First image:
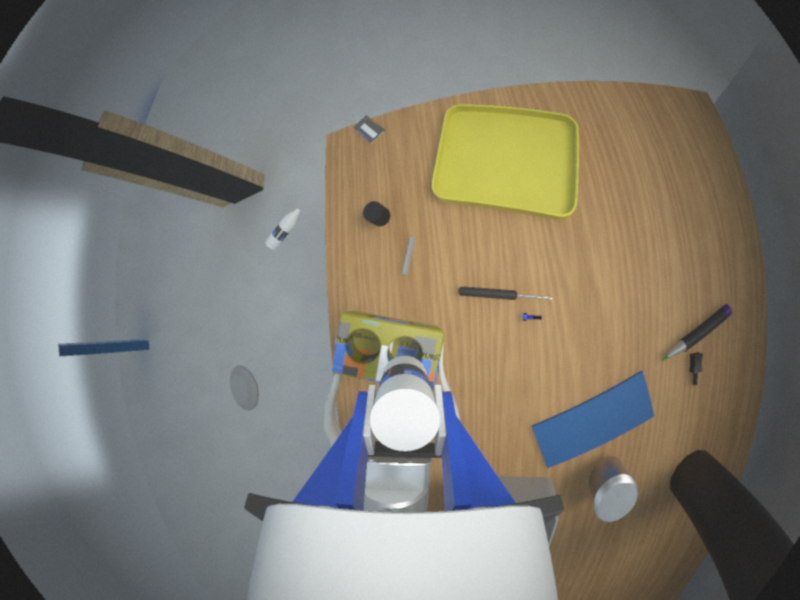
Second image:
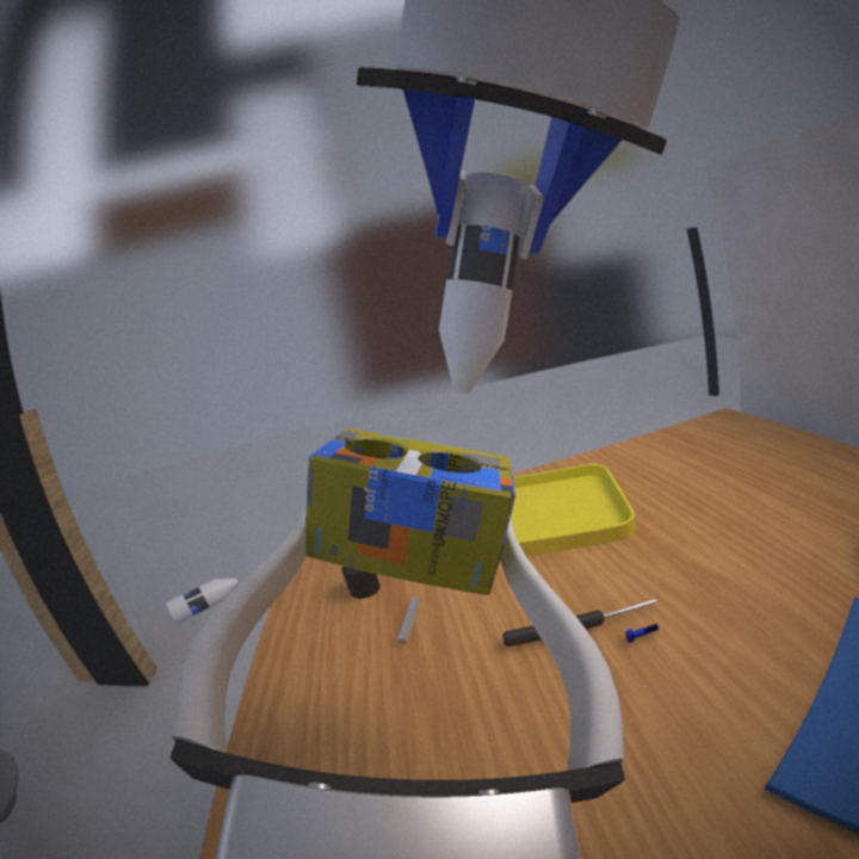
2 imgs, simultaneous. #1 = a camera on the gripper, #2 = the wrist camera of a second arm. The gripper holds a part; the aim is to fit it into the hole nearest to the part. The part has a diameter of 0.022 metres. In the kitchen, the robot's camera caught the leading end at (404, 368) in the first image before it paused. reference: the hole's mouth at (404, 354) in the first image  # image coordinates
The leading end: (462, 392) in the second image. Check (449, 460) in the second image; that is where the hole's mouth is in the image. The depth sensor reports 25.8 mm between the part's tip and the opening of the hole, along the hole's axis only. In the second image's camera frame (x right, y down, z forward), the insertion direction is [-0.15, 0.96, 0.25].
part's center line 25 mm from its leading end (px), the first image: (404, 380)
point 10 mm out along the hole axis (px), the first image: (404, 357)
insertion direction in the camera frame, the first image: [0.01, 0.00, 1.00]
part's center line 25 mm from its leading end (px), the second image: (473, 319)
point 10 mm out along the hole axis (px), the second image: (454, 434)
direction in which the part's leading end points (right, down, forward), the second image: [-0.15, 0.96, 0.25]
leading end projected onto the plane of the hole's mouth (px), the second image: (449, 462)
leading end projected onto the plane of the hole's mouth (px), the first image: (404, 358)
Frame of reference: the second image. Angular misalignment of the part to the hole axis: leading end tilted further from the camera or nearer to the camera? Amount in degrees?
0°
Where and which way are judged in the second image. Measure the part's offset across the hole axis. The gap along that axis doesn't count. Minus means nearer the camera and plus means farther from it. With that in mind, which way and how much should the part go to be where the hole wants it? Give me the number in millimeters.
+2.7 mm
